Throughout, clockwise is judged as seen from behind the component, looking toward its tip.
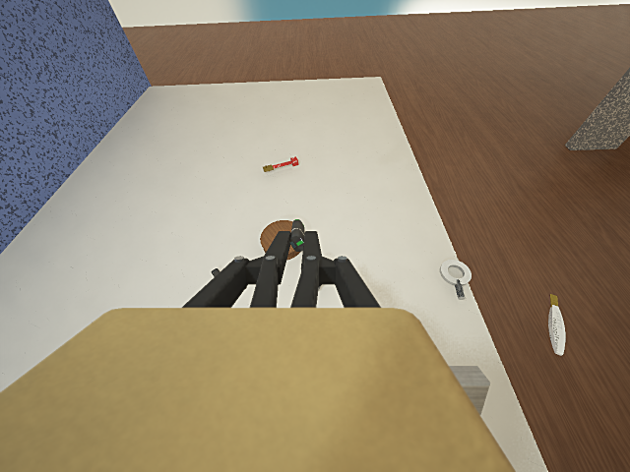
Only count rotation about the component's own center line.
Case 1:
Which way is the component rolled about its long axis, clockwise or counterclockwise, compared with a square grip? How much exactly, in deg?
counterclockwise, 30°
